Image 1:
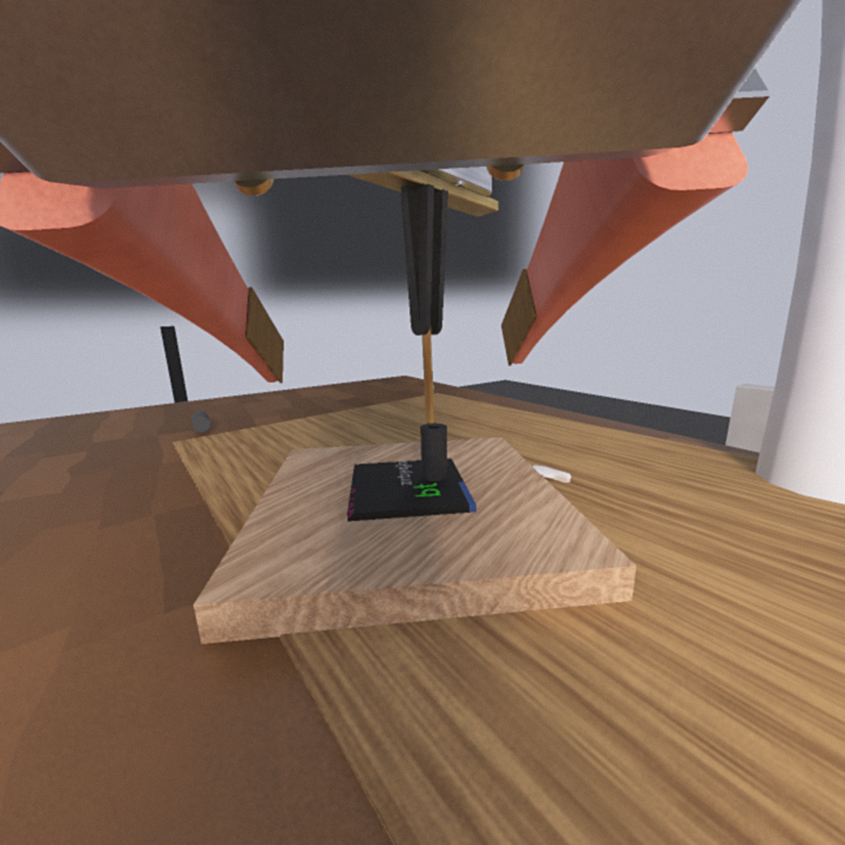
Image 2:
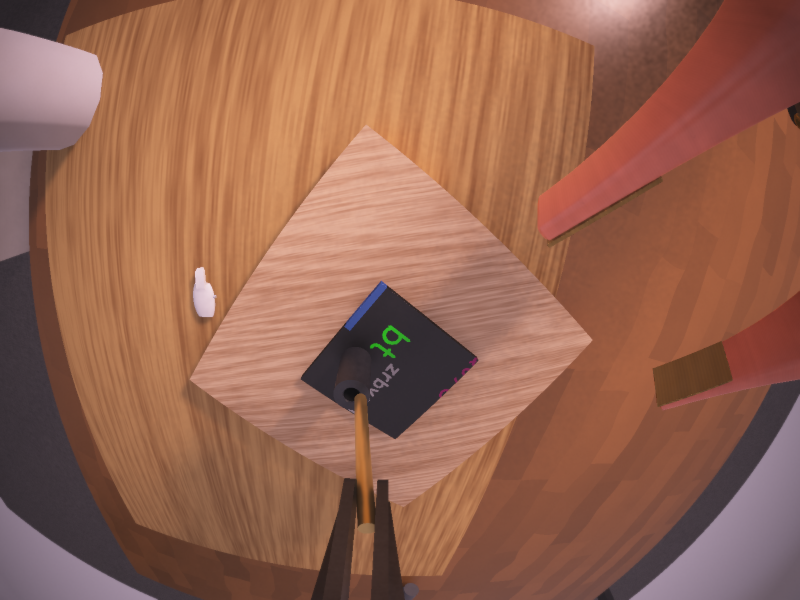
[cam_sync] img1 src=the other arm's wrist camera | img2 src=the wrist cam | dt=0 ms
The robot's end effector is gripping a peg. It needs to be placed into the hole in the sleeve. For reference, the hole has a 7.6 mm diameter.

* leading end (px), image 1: (430, 424)
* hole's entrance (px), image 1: (433, 426)
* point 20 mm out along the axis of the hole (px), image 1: (433, 395)
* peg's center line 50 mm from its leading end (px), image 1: (426, 342)
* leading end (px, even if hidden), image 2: (360, 396)
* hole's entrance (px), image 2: (351, 395)
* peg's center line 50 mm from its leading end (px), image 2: (364, 476)
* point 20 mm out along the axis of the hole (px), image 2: (348, 422)
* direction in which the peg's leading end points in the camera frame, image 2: [-0.11, -0.31, 0.95]
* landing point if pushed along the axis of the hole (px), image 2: (360, 393)
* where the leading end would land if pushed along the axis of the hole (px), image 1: (430, 428)

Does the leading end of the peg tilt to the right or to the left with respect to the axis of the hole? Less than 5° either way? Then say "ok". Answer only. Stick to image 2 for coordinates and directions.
ok

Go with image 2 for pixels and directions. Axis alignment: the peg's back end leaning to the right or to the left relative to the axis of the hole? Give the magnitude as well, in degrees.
right, 4°

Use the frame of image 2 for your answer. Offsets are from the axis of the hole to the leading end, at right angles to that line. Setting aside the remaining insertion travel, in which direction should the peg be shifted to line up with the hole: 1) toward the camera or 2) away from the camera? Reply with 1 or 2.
2

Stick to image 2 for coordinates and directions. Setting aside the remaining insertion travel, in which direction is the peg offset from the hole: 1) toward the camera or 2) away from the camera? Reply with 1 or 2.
1

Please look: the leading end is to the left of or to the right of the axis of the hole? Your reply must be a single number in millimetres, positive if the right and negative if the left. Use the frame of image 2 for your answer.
4.1

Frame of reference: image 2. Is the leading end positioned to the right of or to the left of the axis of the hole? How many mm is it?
right, 4.1 mm

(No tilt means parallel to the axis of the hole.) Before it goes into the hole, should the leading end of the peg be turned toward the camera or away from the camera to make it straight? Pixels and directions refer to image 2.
toward

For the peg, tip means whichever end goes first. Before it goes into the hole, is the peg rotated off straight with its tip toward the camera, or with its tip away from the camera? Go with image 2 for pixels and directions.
It's rotated with its tip away from the camera.

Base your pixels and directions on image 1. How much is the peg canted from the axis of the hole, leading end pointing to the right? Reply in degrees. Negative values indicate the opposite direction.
1

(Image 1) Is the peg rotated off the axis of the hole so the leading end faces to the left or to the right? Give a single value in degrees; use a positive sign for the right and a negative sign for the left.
1
